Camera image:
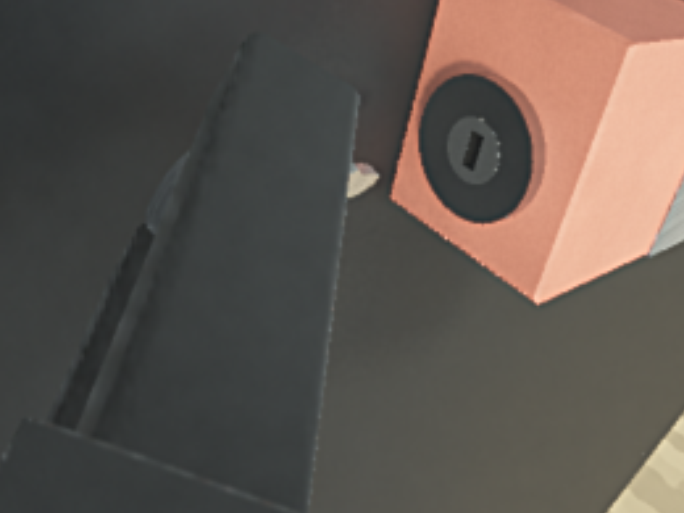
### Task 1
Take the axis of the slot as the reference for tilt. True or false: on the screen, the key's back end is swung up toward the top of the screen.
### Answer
True
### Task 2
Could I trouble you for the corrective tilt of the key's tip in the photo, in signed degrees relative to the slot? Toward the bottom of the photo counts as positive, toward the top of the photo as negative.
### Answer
-4°
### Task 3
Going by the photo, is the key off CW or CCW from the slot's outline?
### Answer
It's off 17° CW.
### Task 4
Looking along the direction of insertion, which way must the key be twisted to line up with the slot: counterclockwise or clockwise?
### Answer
counterclockwise
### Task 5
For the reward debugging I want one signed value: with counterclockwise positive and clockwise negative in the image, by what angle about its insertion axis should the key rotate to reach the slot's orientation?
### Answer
17°
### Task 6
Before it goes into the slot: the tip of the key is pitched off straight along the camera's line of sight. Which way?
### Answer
Away from the lens
